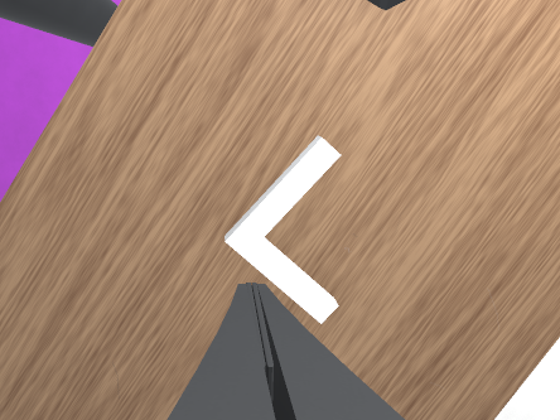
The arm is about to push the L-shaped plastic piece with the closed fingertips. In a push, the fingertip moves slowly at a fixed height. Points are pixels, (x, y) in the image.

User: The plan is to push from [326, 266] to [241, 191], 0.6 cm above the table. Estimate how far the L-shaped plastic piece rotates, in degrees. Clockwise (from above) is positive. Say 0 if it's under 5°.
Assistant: 0
